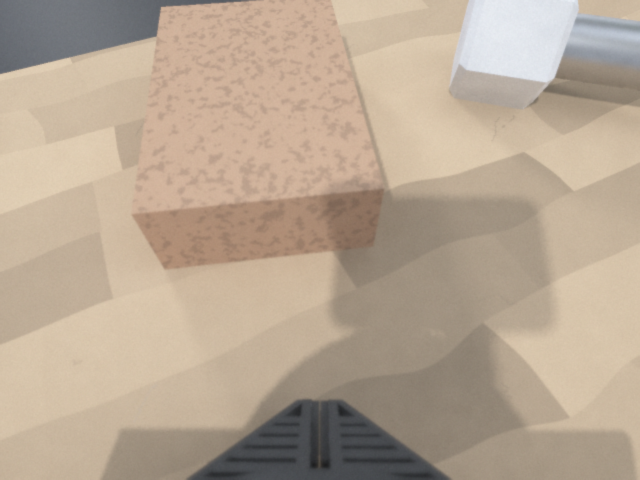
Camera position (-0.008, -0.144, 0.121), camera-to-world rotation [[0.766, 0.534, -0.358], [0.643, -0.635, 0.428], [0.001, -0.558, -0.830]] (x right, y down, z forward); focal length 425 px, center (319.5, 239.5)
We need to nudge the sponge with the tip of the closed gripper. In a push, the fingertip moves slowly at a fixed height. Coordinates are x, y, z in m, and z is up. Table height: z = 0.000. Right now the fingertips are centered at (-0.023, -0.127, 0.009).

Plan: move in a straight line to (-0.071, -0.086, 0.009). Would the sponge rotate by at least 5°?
No.
